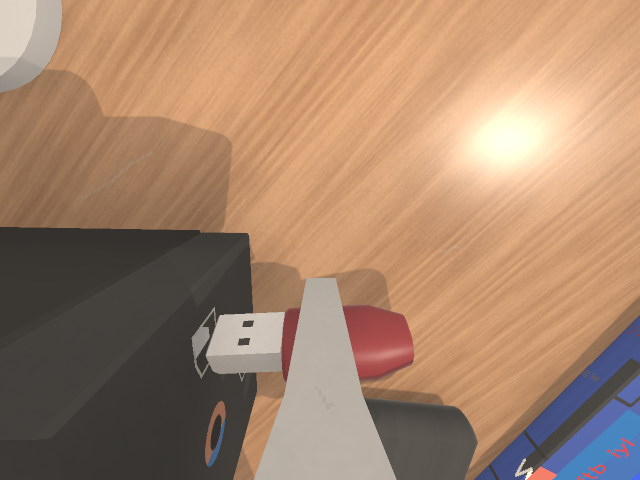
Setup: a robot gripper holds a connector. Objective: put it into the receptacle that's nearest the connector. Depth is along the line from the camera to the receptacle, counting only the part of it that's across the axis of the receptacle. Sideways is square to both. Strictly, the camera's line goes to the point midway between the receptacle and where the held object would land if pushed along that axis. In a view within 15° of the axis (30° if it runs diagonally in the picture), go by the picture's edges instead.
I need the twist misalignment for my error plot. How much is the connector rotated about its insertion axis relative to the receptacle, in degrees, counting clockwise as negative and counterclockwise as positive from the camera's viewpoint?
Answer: 19°
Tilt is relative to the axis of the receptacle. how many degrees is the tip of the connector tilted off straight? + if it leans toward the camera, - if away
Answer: -2°
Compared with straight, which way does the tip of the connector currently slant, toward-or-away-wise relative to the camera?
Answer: Away from the camera
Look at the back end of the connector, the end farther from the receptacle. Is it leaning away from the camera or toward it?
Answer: Toward it
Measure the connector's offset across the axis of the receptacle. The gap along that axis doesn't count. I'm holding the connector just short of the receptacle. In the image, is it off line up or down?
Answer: down
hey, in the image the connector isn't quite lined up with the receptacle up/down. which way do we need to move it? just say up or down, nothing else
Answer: up
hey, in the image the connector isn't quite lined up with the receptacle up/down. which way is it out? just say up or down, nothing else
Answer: down
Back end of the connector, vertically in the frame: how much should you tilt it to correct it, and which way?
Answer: 3°, down
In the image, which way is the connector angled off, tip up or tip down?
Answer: Tip down
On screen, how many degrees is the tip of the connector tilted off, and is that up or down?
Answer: 3°, down
